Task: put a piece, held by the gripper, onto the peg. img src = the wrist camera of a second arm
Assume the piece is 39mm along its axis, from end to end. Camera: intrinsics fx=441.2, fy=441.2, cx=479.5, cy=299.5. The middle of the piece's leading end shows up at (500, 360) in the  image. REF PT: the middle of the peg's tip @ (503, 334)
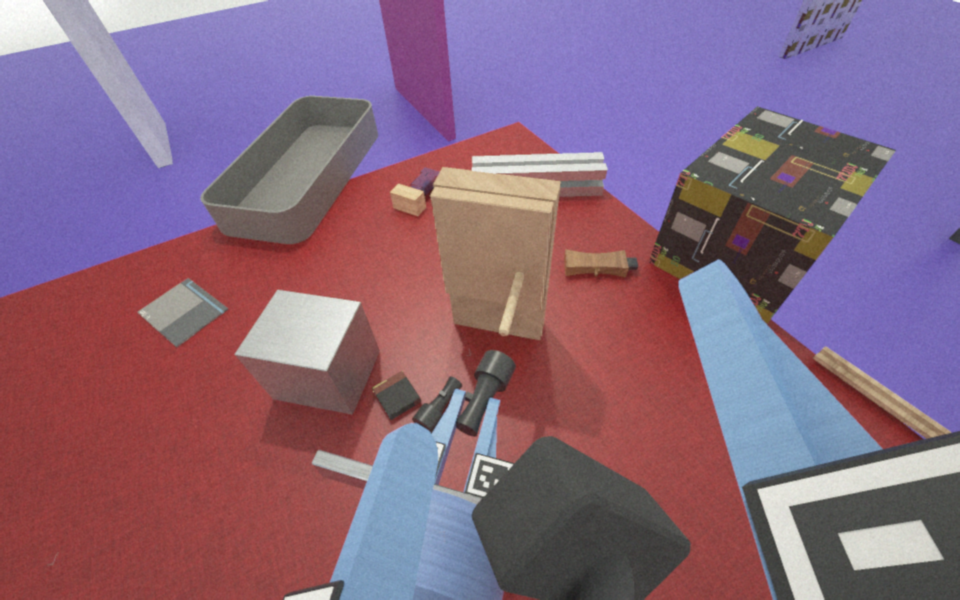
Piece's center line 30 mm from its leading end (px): (473, 413)
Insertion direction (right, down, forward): [0.26, -0.75, 0.61]
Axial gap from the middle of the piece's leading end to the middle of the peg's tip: 25.7 mm
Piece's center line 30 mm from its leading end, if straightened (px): (485, 416)
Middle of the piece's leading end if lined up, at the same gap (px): (491, 373)
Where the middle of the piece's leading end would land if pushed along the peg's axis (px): (511, 319)
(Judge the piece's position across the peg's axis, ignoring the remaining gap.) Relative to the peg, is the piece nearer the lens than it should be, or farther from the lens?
Nearer
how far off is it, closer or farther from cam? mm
closer, 15.2 mm
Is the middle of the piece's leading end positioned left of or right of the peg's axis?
Right
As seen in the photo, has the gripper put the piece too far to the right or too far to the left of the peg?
It has put it too far to the right.
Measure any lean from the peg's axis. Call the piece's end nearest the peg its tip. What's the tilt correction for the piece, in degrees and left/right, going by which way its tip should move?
10° left
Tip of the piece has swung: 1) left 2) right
2
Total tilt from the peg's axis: 10 deg
